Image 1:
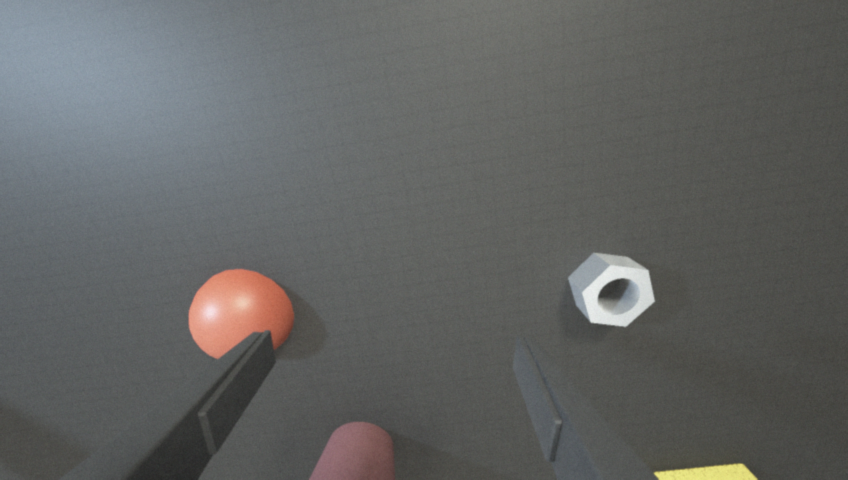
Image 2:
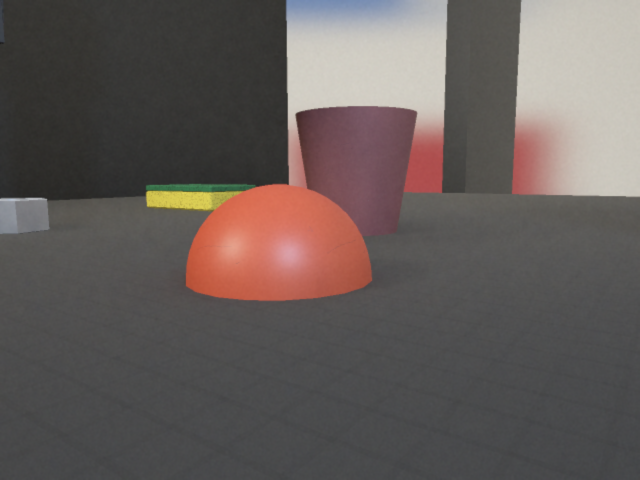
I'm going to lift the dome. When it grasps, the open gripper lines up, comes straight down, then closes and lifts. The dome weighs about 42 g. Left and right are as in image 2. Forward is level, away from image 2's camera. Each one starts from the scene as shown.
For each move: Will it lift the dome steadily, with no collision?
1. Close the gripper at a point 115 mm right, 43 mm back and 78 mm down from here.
No.
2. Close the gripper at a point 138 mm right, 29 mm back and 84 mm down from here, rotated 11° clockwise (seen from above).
No.
